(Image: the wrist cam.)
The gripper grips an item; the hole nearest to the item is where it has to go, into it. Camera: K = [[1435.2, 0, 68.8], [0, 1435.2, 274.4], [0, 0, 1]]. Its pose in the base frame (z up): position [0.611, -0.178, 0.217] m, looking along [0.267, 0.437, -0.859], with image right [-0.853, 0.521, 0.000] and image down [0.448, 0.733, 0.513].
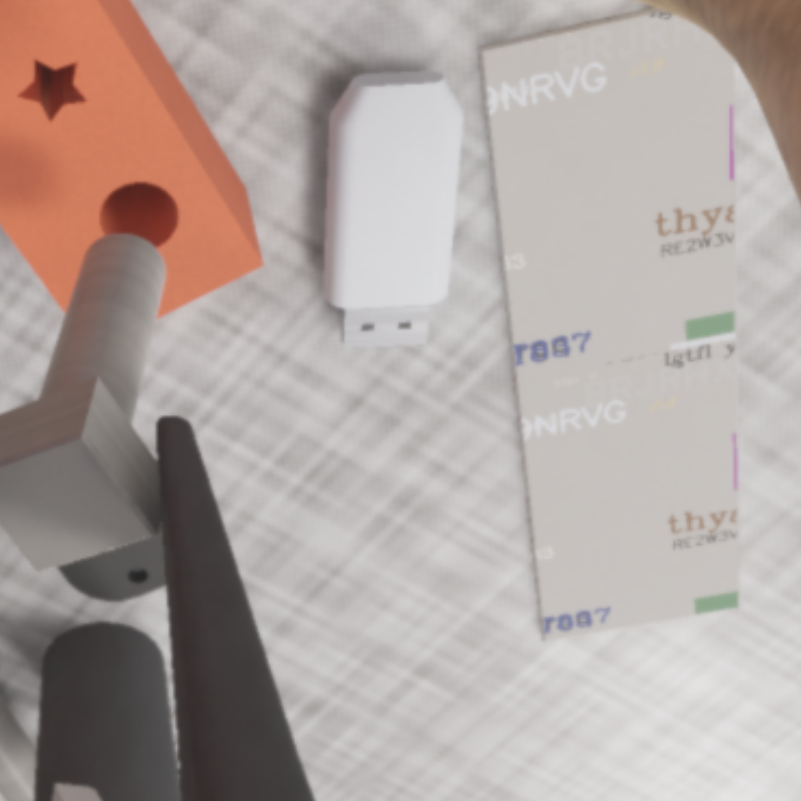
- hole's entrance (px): [139, 217]
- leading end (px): [123, 269]
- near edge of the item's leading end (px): [120, 233]
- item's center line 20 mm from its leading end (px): [99, 359]
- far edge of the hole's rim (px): [141, 251]
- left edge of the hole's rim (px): [99, 220]
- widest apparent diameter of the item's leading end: 85 px
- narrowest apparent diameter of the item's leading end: 69 px
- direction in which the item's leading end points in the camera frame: [0.18, -0.55, 0.81]
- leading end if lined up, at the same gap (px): [145, 287]
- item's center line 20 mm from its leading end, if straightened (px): [129, 353]
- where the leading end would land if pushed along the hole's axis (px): [119, 201]

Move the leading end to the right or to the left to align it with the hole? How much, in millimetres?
2.7 mm right

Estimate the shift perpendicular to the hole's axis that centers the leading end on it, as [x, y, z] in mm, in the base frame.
[-1.1, 3.8, 0.0]

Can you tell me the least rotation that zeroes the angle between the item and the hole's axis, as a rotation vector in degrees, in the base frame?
[-3, -11, 0]

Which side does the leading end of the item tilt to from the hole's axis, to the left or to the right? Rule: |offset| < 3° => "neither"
right

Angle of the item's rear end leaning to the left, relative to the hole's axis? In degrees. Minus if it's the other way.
11

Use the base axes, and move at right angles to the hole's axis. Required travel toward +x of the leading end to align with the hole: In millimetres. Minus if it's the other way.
-1.1

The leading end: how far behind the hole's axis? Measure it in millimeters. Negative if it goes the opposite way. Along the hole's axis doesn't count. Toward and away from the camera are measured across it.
-3.0

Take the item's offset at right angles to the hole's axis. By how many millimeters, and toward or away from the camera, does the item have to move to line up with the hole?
3.0 mm away from the camera.

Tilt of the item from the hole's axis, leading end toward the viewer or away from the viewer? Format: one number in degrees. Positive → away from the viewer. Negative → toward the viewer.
-2

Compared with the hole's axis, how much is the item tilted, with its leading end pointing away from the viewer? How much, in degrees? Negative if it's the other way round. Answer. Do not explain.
-2
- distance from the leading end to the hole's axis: 4.0 mm
